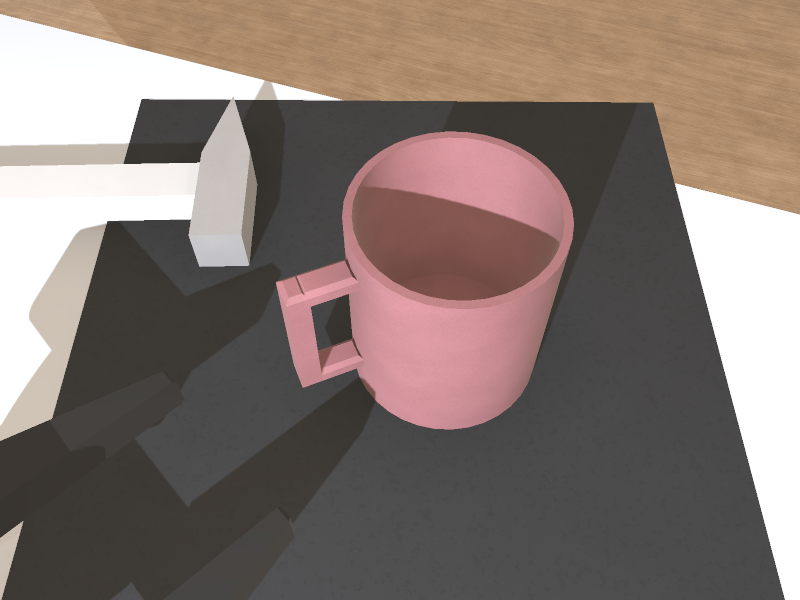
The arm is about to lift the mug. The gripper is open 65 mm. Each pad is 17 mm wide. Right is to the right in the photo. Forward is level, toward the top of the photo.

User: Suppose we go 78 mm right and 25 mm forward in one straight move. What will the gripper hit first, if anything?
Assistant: The mug
